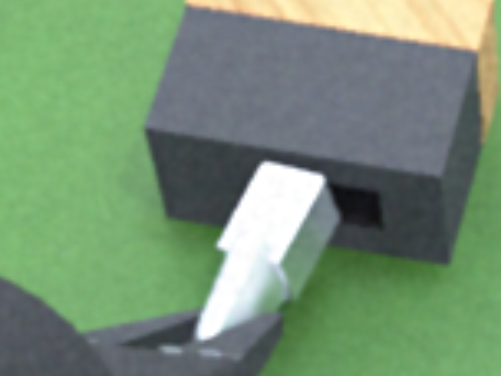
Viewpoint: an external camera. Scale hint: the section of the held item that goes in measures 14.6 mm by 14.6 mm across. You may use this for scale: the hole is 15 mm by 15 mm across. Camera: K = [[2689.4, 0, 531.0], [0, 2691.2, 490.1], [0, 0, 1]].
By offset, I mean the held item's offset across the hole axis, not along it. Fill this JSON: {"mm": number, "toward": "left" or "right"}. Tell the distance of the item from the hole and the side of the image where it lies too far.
{"mm": 10, "toward": "left"}

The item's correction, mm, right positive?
10 mm

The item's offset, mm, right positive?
-10 mm

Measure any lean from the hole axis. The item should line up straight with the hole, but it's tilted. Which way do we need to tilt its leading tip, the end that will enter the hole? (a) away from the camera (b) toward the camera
a

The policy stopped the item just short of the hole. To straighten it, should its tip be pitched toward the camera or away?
Its tip should be pitched away from the camera.

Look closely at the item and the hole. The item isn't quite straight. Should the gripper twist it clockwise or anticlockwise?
clockwise

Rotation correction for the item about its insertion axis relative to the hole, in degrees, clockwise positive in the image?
+9

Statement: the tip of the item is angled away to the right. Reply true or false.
true

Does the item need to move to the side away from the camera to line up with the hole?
Yes

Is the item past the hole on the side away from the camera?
No

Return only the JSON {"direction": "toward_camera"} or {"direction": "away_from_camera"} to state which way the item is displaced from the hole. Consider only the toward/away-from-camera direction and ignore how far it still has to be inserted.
{"direction": "toward_camera"}
